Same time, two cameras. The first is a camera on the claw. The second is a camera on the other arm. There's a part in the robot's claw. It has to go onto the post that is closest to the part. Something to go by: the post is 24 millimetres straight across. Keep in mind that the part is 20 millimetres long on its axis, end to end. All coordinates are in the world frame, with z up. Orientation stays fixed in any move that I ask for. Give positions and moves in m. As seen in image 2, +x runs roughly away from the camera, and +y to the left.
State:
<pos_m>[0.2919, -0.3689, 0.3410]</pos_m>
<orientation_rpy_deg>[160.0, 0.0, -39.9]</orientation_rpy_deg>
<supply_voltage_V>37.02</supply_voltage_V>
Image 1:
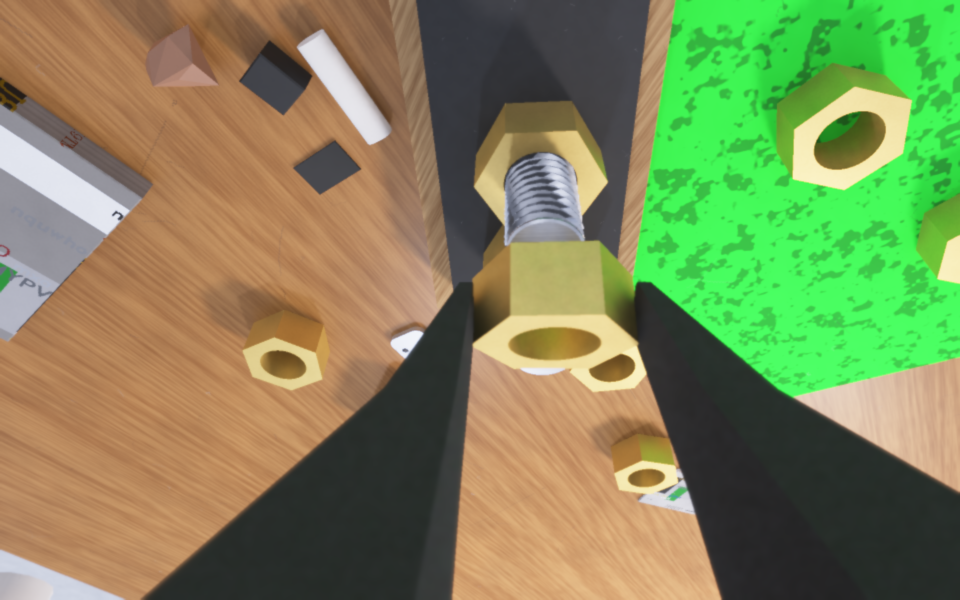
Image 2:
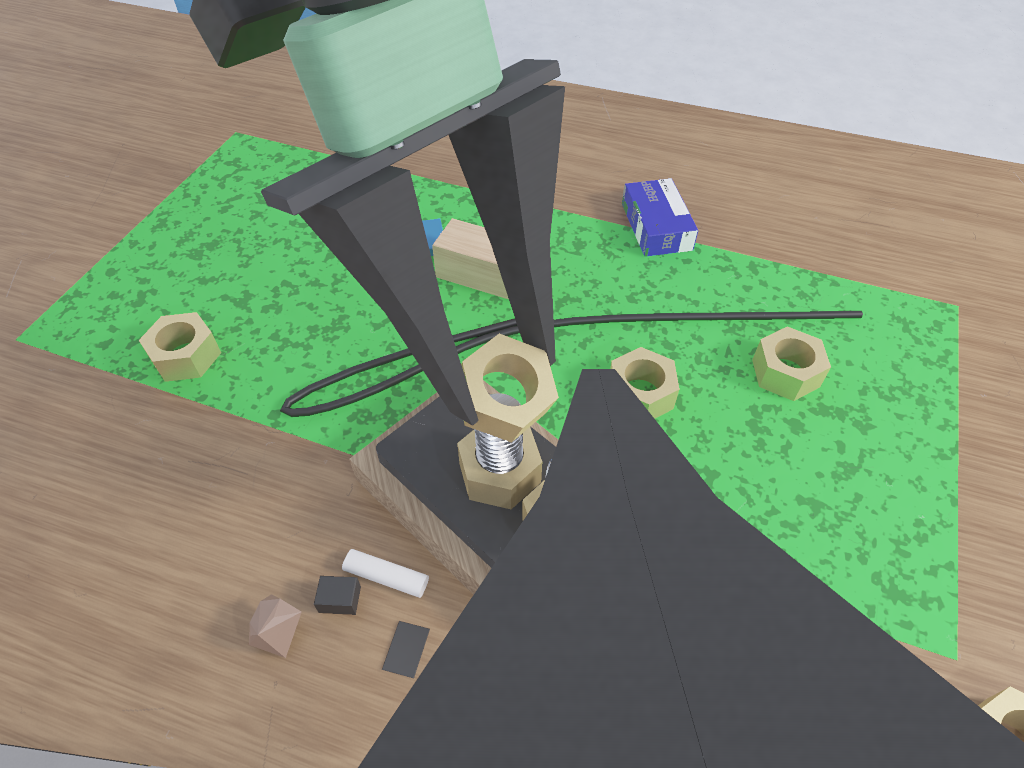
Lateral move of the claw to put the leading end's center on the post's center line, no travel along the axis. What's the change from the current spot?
[-0.0010, 0.0008, 0.0000]
